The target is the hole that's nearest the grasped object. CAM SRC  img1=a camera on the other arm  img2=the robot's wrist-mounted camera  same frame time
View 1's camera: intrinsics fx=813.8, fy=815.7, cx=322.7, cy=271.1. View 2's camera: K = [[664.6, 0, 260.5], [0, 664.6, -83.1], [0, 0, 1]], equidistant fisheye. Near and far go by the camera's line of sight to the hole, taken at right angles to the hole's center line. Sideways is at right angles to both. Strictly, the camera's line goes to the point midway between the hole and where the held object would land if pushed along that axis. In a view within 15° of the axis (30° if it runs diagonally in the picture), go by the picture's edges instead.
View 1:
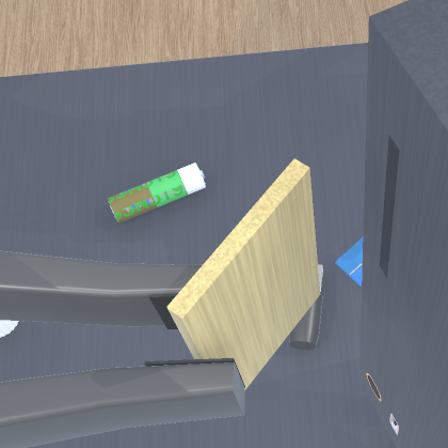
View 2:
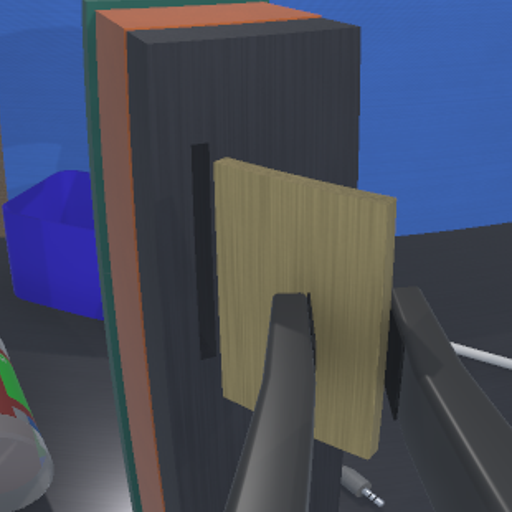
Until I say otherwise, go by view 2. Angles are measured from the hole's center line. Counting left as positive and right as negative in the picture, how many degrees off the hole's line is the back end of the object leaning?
-23°
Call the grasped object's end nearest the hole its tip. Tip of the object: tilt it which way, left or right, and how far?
23° to the right
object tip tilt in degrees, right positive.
-23
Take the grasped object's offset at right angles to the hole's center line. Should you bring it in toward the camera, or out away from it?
Out away from it
